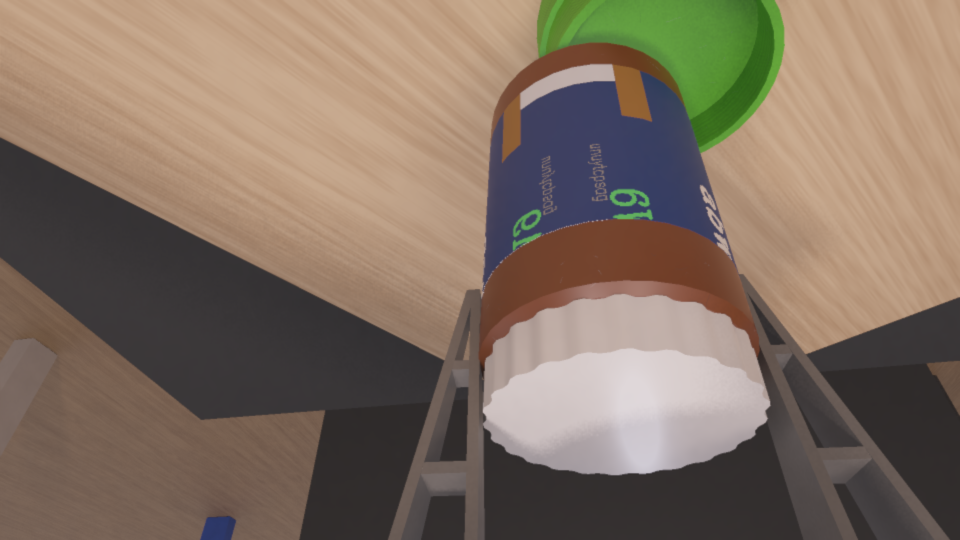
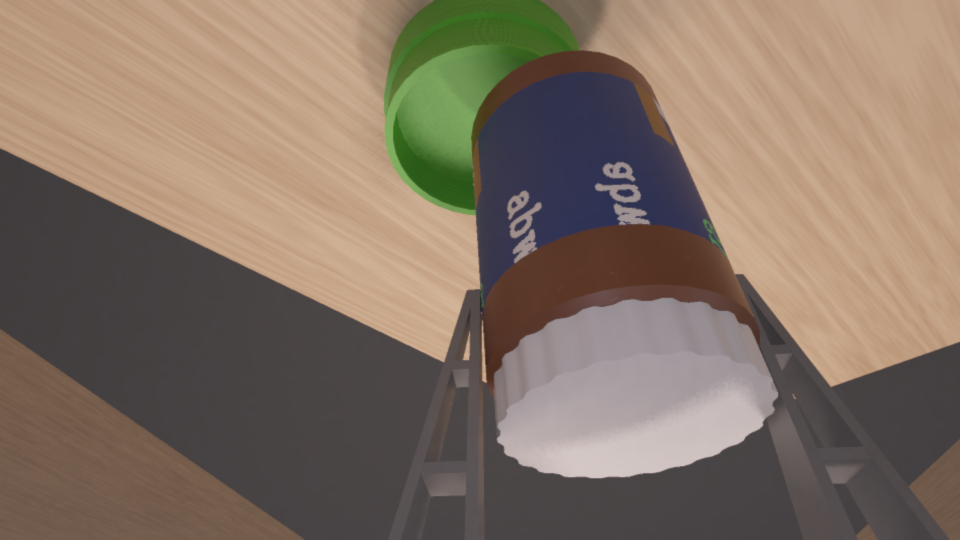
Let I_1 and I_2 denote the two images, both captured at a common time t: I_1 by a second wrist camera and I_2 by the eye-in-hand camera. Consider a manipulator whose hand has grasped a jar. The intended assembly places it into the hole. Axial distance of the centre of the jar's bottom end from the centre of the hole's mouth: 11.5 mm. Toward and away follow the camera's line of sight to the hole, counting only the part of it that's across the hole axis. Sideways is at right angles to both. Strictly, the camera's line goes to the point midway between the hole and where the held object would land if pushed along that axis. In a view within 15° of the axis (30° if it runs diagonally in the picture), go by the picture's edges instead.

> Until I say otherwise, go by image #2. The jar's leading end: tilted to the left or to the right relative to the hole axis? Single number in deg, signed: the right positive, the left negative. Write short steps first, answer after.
Leading end at (563, 134)
50 mm back along its center line: (589, 243)
If it were straight, that would be at (582, 244)
The difference has a component of 6.8 px to the right
At about 3.67 px/mm, that's 6.8 / 3.67 = 1.9 mm
Its rear end leans asin(1.9 / 50) = 2° that way, so its leading end points to the left
Answer: -2
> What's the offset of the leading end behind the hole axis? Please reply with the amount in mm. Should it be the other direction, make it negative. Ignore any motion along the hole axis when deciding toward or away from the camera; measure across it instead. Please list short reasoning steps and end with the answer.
Image #2: leading end at (563, 134), hole at (487, 142)
Image #1: leading end at (585, 128), hole at (662, 78)
Let g be the gap along the axis, d the offset away from image #2's camera, and s the offset to the right in image #2
s ≈ 26.2 mm
In image #2 it looks -1.3 mm out along the axis: 0.6 g + 0.8 d - 0.08 s = -1.3
In image #1 it looks 4.5 mm out along the axis: 0.57 g - 0.77 d - 0.3 s = 4.5
Solving: g = 11.4 mm, d = -7.6 mm
Answer: -7.6
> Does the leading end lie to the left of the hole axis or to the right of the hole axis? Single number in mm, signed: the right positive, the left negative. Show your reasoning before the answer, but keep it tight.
Leading end at (563, 134), hole at (487, 142)
Gap along the axis ≈ 11.5 mm
Pushed straight in, it lands at (559, 114)
Its miss has a component of 74.5 px to the right
Scale that way ≈ 2.84 px/mm
Offset = 74.5 / 2.84 = 26.2 mm
Answer: +26.2
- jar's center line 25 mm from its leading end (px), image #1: (591, 178)
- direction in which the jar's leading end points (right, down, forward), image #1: [0.05, -0.77, 0.64]
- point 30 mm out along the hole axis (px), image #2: (489, 198)
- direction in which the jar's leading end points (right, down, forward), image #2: [-0.05, -0.76, 0.65]
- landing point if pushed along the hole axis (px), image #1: (581, 108)
